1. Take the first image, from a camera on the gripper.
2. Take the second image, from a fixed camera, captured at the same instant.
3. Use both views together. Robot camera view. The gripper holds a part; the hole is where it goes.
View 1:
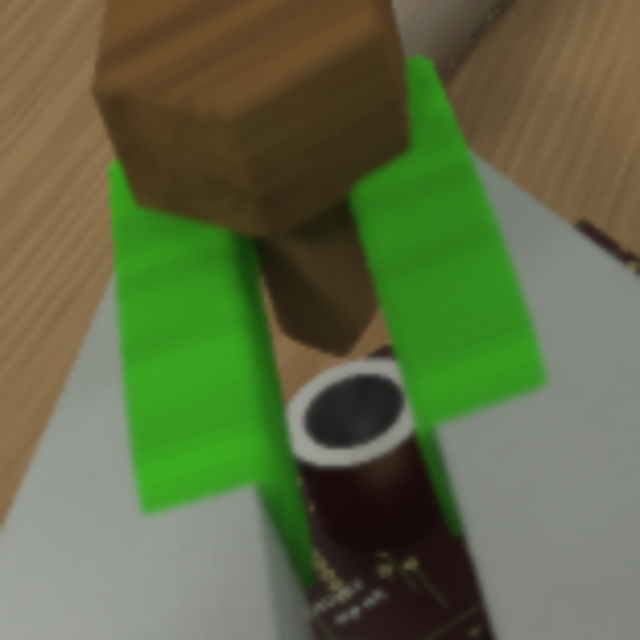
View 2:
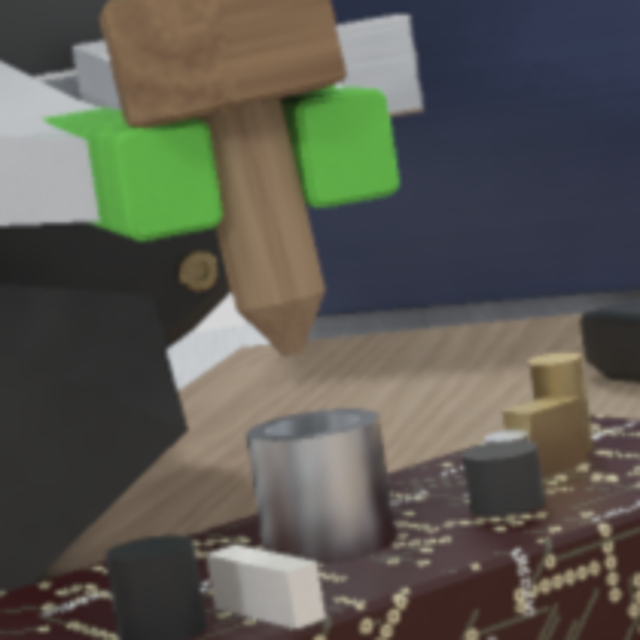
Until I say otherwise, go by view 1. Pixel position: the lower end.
(341, 348)
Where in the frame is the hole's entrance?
(353, 410)
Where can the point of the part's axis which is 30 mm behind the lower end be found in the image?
(243, 30)
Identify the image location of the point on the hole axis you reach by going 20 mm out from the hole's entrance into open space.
(276, 213)
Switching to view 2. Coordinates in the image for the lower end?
(292, 353)
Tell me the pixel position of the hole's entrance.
(311, 424)
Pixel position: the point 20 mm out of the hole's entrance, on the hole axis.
(276, 190)
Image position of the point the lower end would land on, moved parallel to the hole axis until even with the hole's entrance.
(303, 426)
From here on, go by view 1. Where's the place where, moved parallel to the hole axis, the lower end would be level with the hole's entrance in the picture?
(363, 405)
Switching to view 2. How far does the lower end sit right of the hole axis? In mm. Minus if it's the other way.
-1
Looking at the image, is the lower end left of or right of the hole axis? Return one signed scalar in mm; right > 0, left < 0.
-1
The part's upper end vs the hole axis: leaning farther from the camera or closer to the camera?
farther
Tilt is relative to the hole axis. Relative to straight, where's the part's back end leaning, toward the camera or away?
It's leaning away from the camera.
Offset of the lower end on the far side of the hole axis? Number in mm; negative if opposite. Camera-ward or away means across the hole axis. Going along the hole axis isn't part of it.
0
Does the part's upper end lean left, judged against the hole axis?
yes
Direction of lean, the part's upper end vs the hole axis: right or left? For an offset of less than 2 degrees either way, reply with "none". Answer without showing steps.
left
